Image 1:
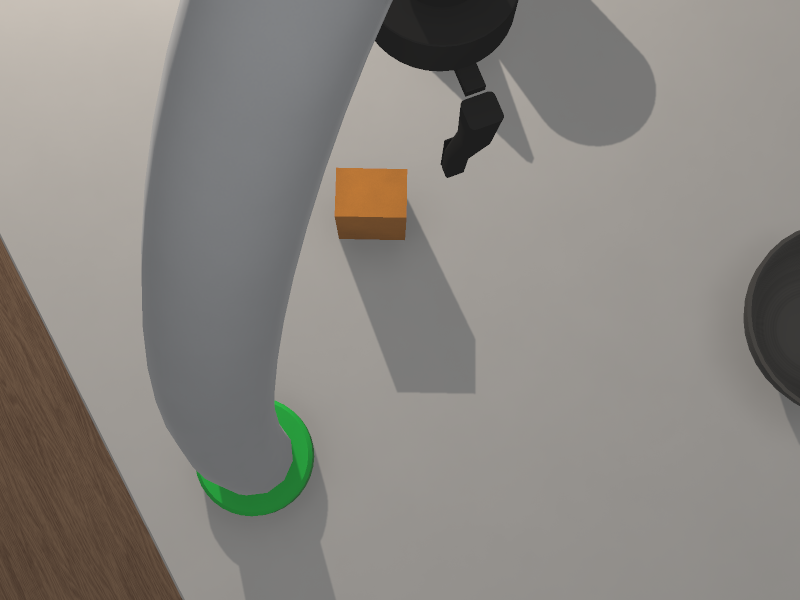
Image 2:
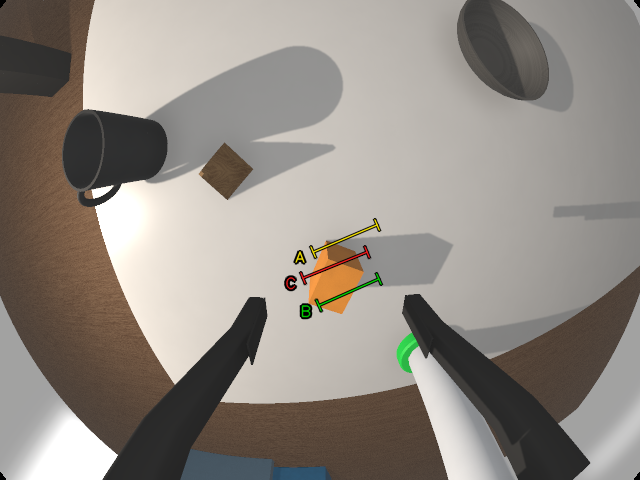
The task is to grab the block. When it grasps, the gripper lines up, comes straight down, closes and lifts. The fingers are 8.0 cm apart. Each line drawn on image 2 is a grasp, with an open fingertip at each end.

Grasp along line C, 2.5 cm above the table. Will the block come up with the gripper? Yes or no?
Yes

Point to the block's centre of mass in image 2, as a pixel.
(333, 275)
